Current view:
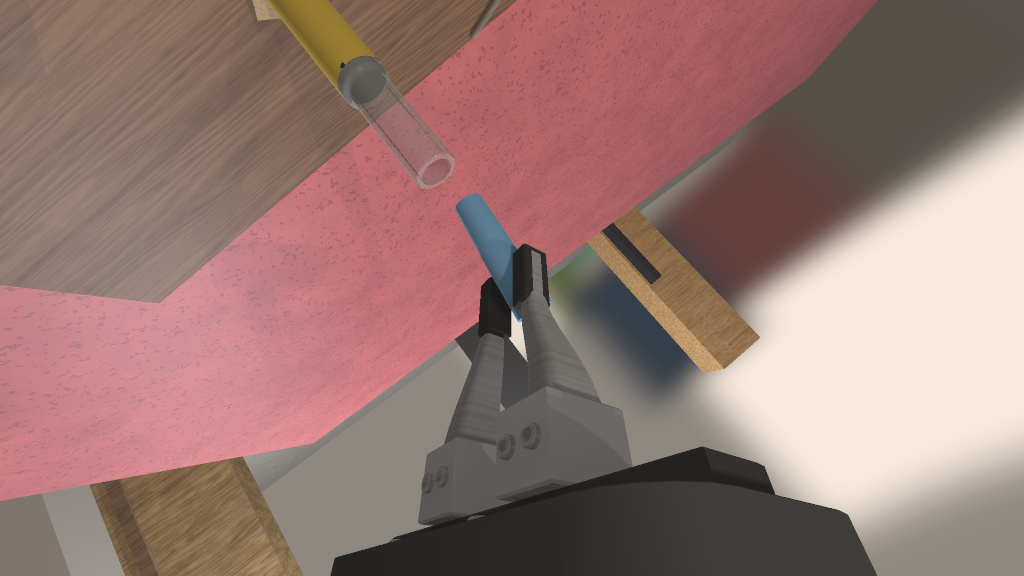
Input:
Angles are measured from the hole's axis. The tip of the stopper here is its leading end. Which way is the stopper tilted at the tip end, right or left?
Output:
Right
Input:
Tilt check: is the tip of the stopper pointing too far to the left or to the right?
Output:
right
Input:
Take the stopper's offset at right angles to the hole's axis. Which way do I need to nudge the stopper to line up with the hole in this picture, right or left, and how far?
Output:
Left, 1.6 mm
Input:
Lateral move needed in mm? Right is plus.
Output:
-1.6 mm
